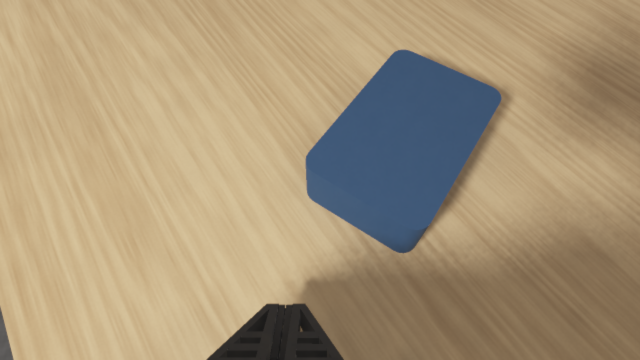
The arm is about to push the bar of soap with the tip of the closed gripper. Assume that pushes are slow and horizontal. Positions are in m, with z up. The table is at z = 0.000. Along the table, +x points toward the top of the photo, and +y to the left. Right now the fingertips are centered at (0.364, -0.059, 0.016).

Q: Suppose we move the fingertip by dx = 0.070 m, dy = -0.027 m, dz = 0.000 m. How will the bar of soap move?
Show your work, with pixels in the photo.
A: The push goes from (286, 310) to (358, 140).
In the photo, it goes mostly up.
The center of mass is at (403, 143). Projected to the push's height, it's at (404, 138).
The push's line passes left of the center of mass.
Pushing up, left of the center of mass, turns it clockwise.
Answer: It slides, and turns clockwise by about 15° (seen from above).
